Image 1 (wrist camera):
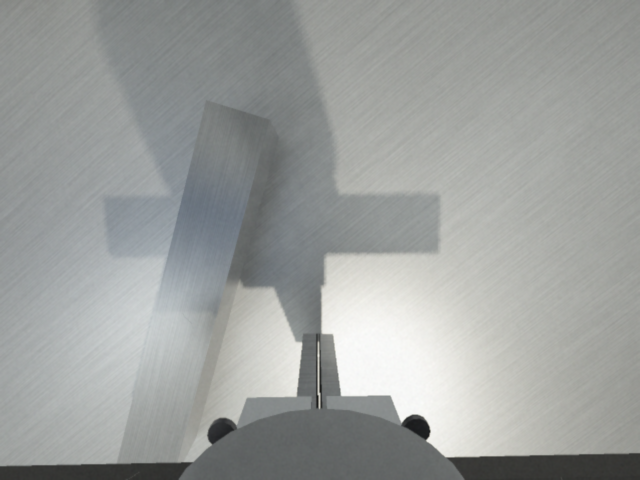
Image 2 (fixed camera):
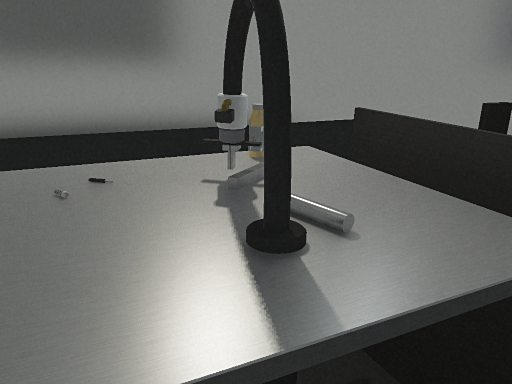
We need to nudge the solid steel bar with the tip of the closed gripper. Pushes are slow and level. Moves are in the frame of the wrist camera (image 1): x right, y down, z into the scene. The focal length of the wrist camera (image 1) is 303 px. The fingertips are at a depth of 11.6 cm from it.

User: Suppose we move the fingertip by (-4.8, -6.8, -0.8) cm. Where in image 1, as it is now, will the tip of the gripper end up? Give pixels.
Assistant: (183, 180)

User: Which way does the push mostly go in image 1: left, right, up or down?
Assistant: up

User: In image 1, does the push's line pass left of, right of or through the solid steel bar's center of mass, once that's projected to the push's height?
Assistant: Right of it

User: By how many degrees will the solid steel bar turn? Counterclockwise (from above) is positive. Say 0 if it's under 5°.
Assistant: 22

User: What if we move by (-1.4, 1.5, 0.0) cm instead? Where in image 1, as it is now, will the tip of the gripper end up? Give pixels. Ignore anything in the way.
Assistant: (282, 403)

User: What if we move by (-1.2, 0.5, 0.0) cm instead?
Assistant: (286, 375)

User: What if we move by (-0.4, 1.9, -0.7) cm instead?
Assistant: (306, 422)

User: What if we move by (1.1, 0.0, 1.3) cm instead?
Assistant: (345, 351)

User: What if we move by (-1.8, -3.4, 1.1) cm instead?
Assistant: (276, 271)
